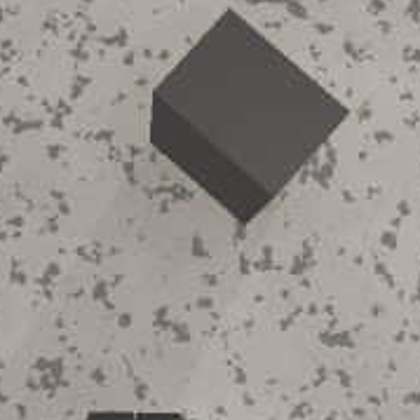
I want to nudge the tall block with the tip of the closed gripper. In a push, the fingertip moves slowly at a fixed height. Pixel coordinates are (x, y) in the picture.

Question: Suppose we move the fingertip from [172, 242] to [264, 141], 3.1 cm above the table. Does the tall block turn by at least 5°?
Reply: Yes
